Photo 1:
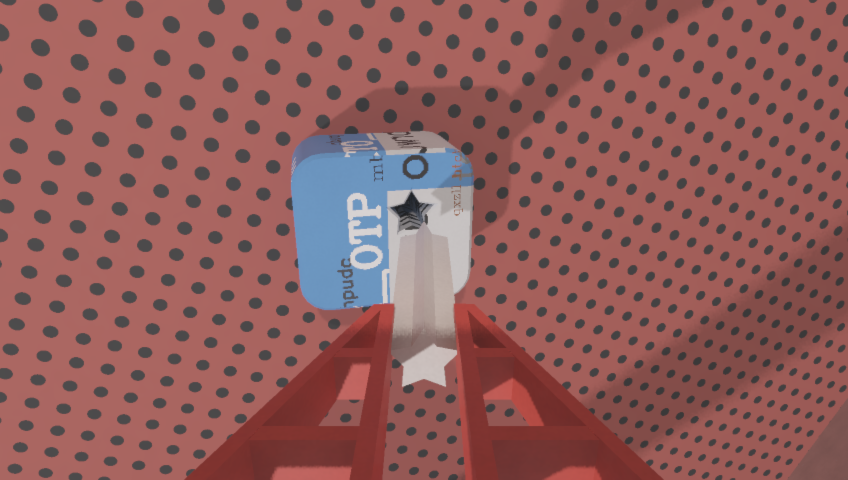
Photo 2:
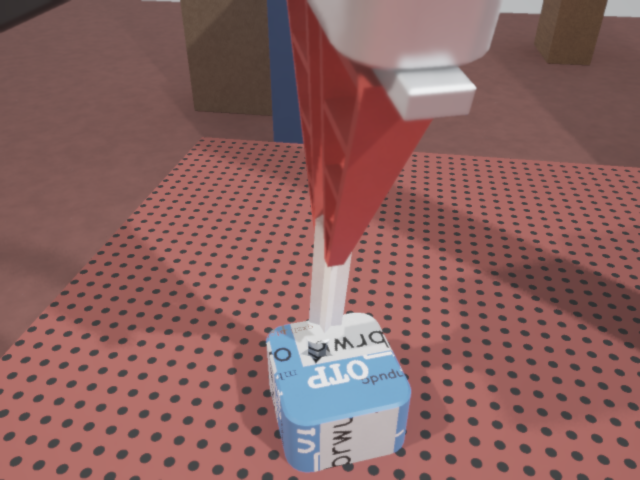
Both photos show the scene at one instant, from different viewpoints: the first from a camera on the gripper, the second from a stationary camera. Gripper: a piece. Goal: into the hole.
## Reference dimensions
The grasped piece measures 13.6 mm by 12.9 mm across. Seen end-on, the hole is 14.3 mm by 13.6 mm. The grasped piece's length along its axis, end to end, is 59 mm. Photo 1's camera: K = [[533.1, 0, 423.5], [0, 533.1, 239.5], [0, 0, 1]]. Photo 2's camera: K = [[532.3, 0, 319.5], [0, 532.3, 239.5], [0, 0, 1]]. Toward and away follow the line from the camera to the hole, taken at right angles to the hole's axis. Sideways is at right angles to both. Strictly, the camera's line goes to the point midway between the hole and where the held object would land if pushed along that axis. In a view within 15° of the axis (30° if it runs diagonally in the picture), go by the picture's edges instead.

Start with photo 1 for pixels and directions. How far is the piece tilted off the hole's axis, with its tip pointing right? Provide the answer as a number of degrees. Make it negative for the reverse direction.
+11
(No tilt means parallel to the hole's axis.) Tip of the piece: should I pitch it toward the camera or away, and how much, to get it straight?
Toward, 6°
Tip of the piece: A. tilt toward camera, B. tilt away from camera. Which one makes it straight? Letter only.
A
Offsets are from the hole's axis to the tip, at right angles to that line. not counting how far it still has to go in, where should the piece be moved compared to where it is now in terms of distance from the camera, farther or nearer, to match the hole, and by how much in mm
nearer, 3.3 mm
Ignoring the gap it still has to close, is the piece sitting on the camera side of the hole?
No
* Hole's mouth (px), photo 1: (412, 213)
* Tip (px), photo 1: (423, 244)
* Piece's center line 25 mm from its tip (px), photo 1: (423, 281)
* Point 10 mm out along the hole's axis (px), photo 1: (419, 224)
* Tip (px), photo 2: (325, 319)
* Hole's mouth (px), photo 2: (316, 349)
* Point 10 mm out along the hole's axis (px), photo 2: (316, 332)
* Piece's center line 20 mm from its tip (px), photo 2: (328, 289)
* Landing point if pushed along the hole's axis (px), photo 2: (325, 348)
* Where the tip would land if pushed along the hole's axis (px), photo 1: (412, 224)
